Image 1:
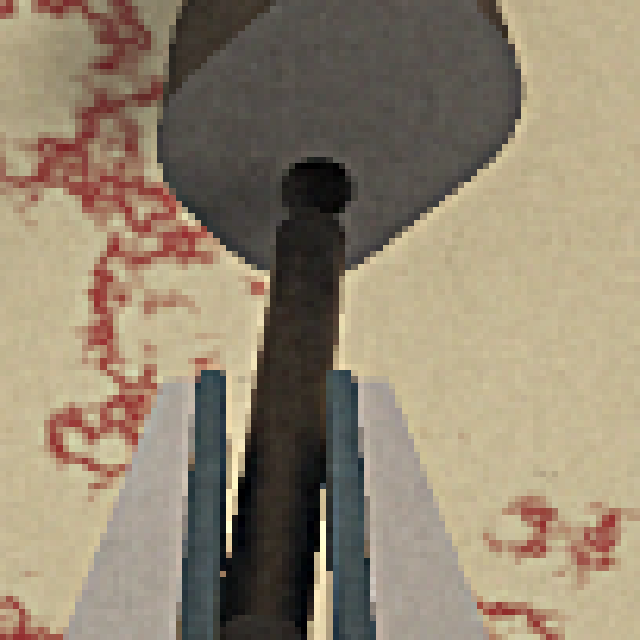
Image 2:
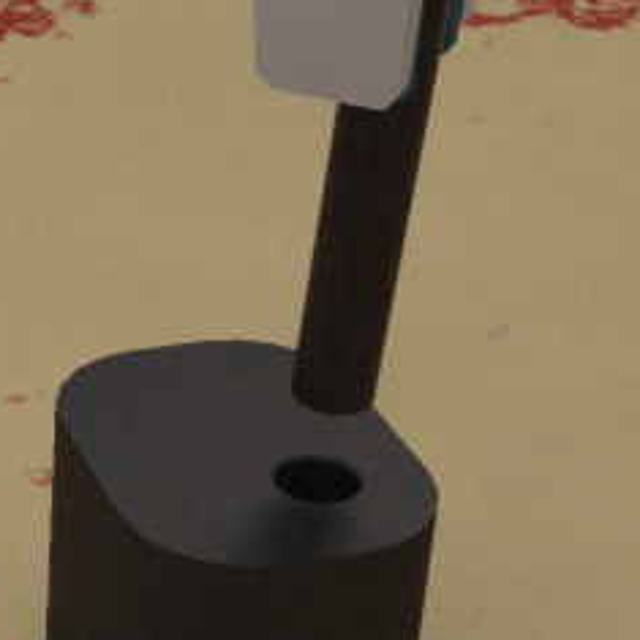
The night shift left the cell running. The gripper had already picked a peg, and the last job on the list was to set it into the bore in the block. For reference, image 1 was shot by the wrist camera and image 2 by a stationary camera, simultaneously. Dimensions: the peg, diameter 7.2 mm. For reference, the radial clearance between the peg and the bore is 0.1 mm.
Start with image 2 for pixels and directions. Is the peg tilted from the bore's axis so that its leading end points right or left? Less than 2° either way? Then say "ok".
Left
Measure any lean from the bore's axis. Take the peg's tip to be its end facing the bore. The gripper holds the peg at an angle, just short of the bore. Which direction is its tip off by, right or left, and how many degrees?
Left, 3.1 degrees
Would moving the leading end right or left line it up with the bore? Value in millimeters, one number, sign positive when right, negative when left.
-0.5
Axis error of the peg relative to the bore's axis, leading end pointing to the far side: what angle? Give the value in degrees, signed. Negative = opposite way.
5.9
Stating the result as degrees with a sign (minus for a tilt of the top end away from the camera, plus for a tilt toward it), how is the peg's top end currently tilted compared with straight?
+5.9°
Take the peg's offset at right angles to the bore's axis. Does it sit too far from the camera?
No.
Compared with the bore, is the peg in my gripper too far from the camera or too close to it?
It's too close to the camera.
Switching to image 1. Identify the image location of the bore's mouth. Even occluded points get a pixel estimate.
(316, 191)
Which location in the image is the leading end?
(311, 240)
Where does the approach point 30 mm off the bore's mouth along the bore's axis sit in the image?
(323, 341)
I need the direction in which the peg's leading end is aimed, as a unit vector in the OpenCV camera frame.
[0.08, -0.56, 0.82]
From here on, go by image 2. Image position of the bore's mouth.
(317, 478)
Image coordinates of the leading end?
(332, 390)
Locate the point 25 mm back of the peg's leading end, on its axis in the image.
(378, 136)
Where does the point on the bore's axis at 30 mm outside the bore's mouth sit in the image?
(351, 166)
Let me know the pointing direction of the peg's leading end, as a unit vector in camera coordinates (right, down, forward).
[-0.03, 0.79, 0.61]
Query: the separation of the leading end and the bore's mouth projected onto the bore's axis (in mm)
9.5 mm
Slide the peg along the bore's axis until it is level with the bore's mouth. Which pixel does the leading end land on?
(322, 484)
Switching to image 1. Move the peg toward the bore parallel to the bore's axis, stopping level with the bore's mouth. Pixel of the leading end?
(309, 197)
